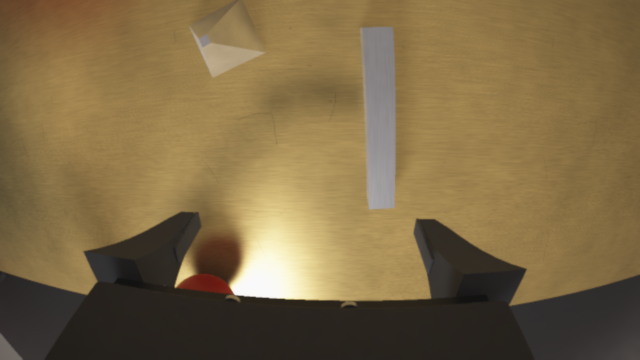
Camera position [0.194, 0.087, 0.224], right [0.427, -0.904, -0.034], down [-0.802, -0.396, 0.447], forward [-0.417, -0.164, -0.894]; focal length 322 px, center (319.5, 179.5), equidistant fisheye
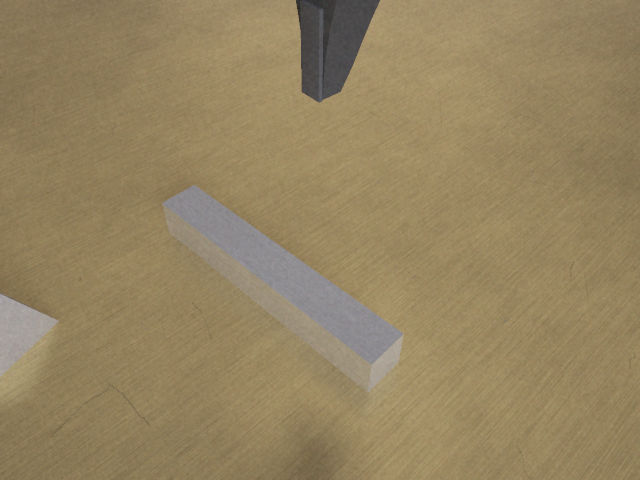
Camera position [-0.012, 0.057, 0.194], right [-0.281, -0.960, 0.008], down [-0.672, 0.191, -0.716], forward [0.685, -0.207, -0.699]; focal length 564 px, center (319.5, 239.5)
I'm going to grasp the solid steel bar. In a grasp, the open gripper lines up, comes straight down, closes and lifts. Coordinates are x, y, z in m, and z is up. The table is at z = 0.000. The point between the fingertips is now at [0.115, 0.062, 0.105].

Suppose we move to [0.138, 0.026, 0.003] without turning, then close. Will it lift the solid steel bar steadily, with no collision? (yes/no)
yes

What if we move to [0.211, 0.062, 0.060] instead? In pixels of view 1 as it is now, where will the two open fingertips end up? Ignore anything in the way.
[291, 20] and [483, 35]

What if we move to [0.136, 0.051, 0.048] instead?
[258, 148] and [426, 152]

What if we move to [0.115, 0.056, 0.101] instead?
[213, 219] and [421, 224]

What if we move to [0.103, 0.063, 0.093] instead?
[200, 224] and [393, 230]
